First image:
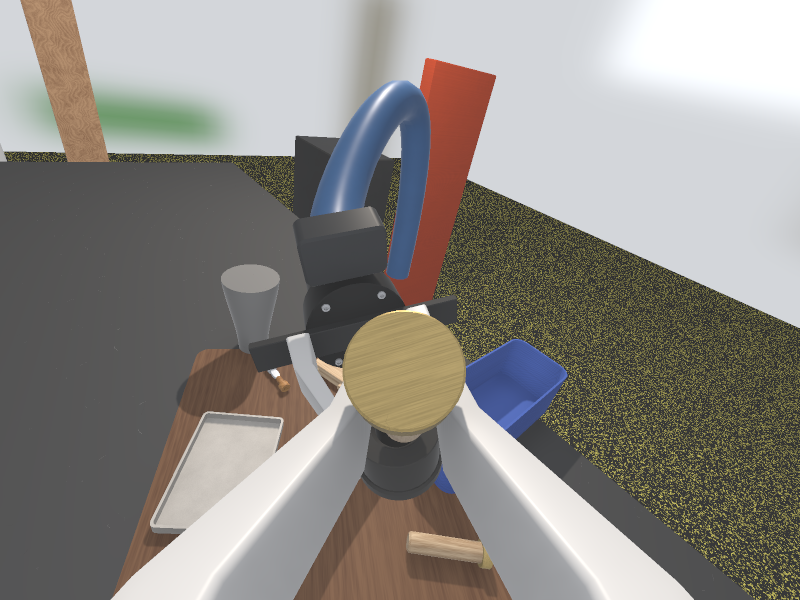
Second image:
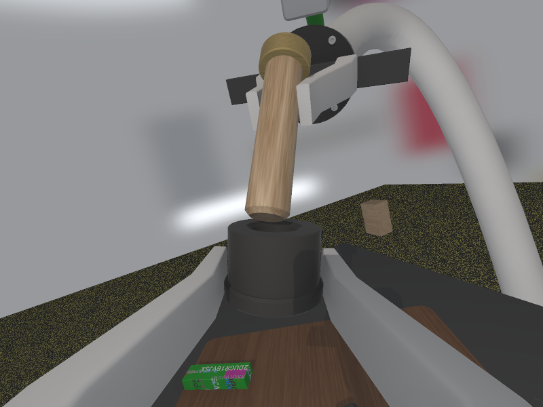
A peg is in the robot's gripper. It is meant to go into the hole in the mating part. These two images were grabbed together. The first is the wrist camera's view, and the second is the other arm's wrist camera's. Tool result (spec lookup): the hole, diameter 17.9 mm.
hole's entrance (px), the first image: [396, 424]
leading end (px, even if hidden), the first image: [403, 419]
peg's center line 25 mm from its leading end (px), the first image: [403, 409]
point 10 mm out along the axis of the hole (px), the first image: [395, 409]
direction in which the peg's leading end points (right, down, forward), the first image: [0.01, 0.43, 0.90]
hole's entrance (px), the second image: [274, 225]
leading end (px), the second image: [266, 217]
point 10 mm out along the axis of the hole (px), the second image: [274, 199]
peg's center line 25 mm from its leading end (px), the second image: [273, 159]
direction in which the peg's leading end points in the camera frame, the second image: [-0.11, 0.95, -0.30]
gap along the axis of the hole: 2.9 mm
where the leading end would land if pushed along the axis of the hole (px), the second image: [266, 225]
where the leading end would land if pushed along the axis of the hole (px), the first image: [404, 423]
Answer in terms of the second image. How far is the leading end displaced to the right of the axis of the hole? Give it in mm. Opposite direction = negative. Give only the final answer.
-3.0
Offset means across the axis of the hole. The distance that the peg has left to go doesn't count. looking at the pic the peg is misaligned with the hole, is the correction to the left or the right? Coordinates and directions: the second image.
to the right
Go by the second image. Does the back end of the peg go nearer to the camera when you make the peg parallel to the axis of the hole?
yes
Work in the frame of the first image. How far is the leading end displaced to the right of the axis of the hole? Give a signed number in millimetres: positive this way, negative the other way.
3.1
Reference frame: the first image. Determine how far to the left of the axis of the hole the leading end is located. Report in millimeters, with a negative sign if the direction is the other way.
-3.1
